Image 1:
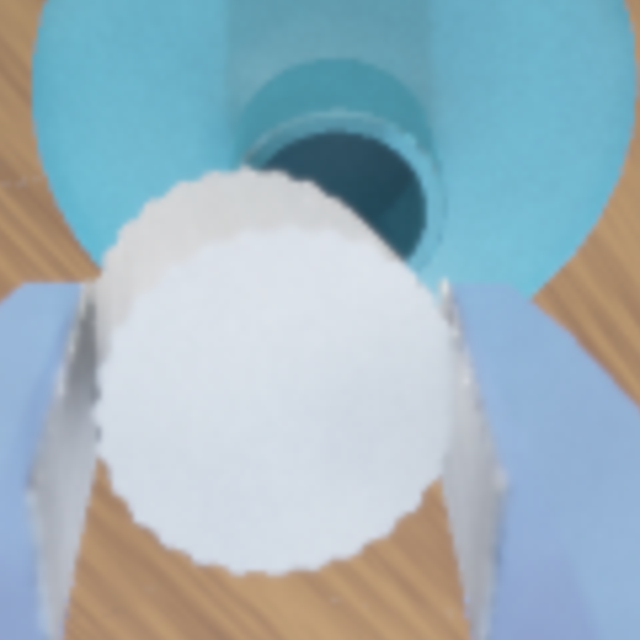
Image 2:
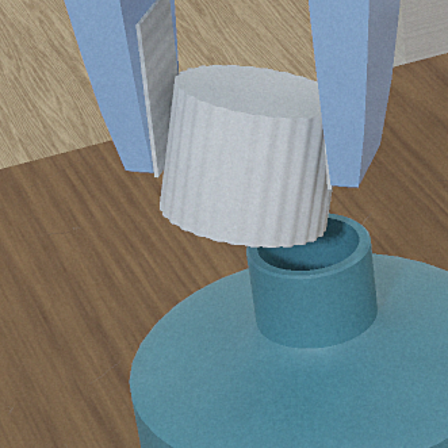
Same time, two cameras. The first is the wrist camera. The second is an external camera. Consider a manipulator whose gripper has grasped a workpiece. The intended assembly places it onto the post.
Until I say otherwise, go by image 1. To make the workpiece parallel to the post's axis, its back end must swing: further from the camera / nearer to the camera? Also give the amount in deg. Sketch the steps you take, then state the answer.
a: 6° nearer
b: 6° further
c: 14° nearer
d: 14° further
Leading end at (242, 317)
20 mm back along its center line: (281, 404)
If it were straight, that would be at (229, 465)
The difference has a component of 54.1 px nearer to the camera
At about 11.2 px/mm, that's 54.1 / 11.2 = 4.8 mm
Its back end leans asin(4.8 / 20) = 14° that way, so its leading end points further from the camera
So: d
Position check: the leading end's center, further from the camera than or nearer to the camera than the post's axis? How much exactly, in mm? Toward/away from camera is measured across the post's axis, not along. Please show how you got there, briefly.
Image 1: leading end at (242, 317), post at (335, 215)
Image 2: leading end at (243, 216), post at (308, 243)
Let g be the gap along the axis, d the offset away from image 1's camera, and s the offset to the right in image 1
s ≈ -8.1 mm
In image 1 it looks 8.4 mm out along the axis: 0.46 g + 0.89 d + 0.07 s = 8.4
In image 2 it looks 5.4 mm out along the axis: 0.86 g - 0.49 d - 0.17 s = 5.4
Solving: g = 8.0 mm, d = 5.9 mm
So: 5.9 mm further
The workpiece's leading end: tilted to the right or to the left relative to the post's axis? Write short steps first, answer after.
Leading end at (242, 317)
20 mm back along its center line: (281, 404)
If it were straight, that would be at (229, 465)
The difference has a component of 51.5 px to the right
At about 14.07 px/mm, that's 51.5 / 14.07 = 3.7 mm
Its back end leans asin(3.7 / 20) = 11° that way, so its leading end points to the left
So: Left
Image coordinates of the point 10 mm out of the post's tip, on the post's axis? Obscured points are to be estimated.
(338, 271)
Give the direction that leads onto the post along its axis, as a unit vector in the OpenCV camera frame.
[0.03, -0.50, 0.87]
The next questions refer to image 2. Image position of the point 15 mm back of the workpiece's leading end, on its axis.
(255, 125)
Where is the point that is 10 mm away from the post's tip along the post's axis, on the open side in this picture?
(301, 189)
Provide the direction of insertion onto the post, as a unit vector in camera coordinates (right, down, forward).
[0.06, 0.83, 0.56]
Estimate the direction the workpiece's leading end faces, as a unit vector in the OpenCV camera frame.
[-0.17, 0.91, 0.38]
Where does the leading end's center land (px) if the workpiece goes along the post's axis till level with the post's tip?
(249, 260)
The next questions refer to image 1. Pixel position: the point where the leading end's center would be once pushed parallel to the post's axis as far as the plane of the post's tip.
(246, 270)
